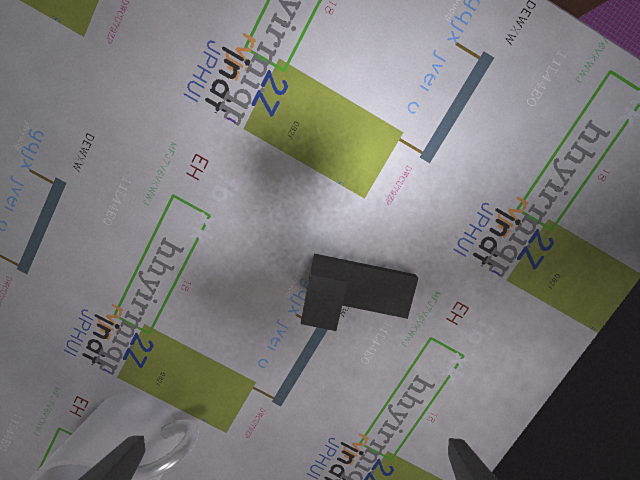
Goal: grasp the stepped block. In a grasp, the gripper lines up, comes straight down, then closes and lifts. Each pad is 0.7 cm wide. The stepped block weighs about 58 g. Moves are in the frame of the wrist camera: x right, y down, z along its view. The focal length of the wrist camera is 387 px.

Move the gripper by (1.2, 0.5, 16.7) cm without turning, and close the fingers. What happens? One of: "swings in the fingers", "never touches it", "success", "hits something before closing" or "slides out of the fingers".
never touches it

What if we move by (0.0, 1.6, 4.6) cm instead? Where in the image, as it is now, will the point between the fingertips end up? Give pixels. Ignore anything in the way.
(302, 424)

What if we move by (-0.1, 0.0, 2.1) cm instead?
(295, 411)

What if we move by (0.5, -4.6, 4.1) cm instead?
(313, 272)

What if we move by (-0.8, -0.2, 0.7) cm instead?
(271, 425)

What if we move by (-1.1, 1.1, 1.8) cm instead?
(265, 449)
